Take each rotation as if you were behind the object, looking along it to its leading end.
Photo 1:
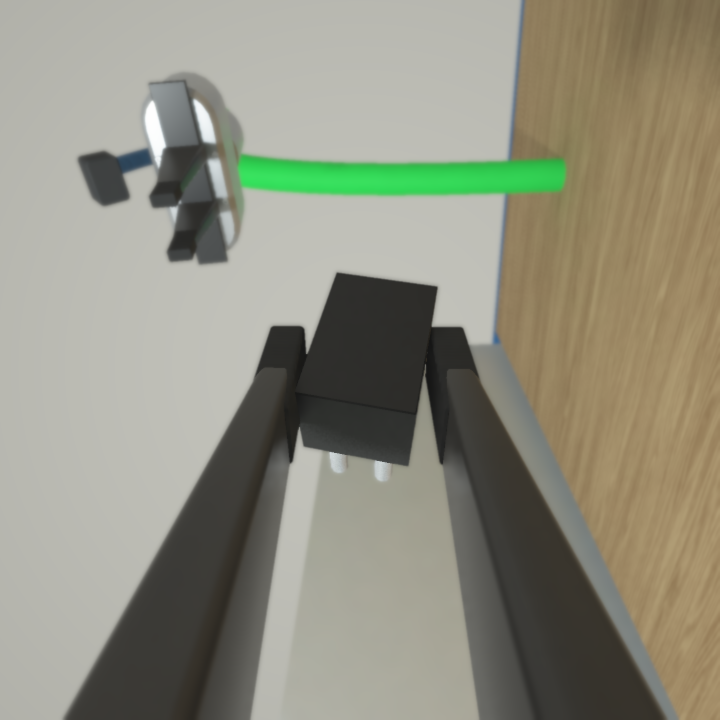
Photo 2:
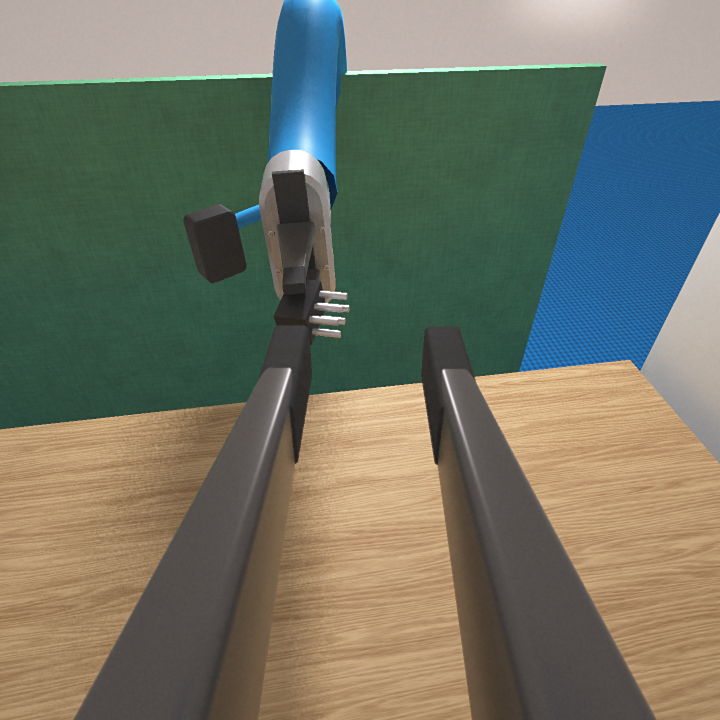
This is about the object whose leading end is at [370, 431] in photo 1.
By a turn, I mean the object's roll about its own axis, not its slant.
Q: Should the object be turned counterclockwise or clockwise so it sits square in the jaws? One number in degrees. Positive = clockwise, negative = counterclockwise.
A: -11
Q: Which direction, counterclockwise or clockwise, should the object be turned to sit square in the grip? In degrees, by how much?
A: Counterclockwise, 11°
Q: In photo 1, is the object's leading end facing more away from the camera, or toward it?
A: Away
